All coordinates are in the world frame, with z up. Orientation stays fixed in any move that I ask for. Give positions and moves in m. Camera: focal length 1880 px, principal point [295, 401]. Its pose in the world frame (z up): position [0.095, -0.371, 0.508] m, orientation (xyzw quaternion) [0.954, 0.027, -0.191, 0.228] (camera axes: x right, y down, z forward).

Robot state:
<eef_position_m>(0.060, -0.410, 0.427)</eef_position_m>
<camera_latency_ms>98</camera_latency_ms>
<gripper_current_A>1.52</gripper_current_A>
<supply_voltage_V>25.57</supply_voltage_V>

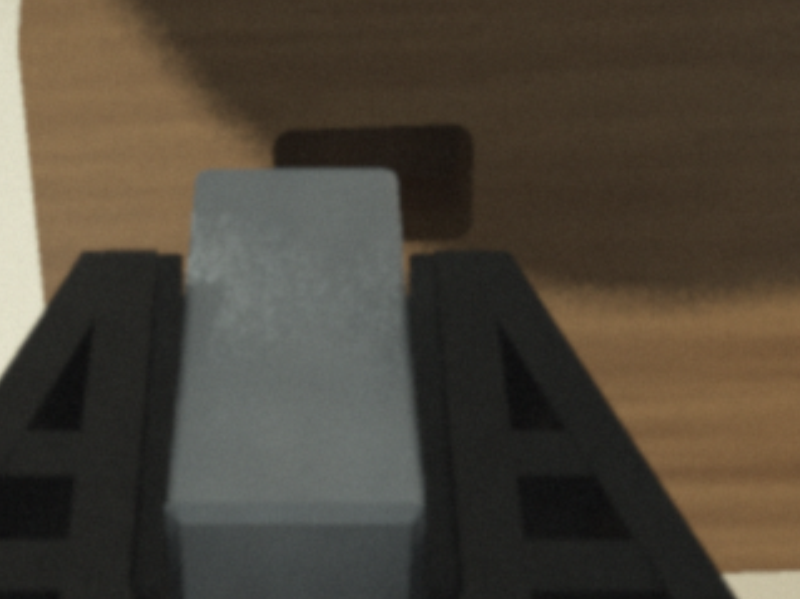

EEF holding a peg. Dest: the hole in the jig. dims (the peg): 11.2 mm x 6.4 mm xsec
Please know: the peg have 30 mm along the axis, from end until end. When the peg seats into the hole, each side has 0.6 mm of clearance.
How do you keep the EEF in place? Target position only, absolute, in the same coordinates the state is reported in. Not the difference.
(0.060, -0.410, 0.427)

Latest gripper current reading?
1.52 A

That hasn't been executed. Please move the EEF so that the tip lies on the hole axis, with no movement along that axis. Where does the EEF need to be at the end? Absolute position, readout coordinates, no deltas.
(0.064, -0.413, 0.425)
